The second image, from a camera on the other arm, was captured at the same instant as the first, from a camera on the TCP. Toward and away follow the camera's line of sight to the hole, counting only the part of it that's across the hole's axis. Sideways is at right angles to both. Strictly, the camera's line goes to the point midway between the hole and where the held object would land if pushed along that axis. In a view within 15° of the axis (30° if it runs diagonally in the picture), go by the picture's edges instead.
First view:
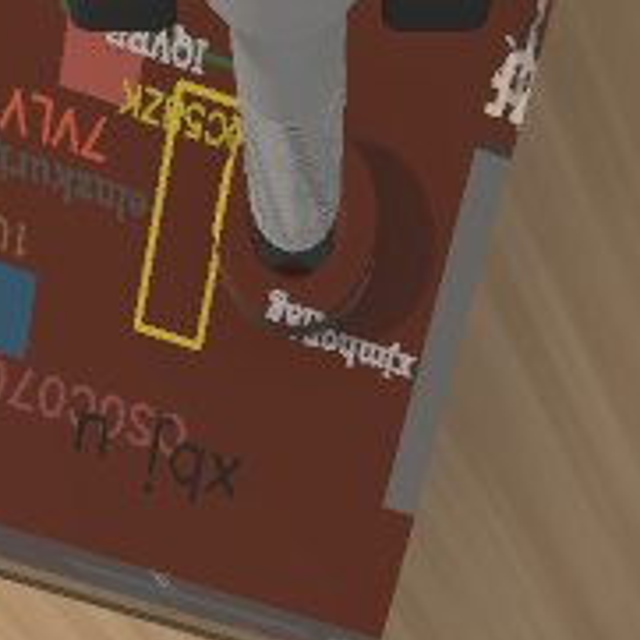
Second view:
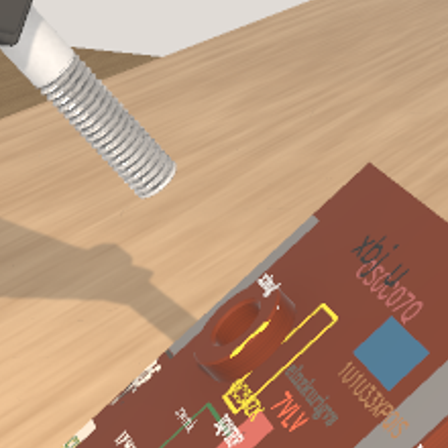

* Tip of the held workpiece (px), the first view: (295, 196)
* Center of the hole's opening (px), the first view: (297, 220)
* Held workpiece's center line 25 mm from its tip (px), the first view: (288, 45)
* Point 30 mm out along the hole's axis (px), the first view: (307, 76)
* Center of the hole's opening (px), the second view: (235, 321)
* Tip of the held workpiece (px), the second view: (158, 181)
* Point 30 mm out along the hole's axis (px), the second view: (111, 193)
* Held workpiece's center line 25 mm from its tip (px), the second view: (51, 65)
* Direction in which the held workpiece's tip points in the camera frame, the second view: [0.57, 0.65, 0.49]
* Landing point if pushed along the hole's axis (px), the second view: (263, 292)
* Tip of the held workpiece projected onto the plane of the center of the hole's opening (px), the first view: (288, 297)

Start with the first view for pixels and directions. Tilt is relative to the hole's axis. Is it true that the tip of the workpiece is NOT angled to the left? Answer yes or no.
yes

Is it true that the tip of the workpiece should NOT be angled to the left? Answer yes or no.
no

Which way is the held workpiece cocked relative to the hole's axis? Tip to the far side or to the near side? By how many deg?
0°

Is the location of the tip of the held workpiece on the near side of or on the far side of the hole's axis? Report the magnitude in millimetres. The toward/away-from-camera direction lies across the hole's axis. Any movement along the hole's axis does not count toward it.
Near side, 6.5 mm

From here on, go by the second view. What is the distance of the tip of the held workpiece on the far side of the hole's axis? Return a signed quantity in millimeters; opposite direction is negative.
0.7

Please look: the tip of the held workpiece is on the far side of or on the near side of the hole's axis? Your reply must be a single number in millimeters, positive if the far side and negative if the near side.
0.7
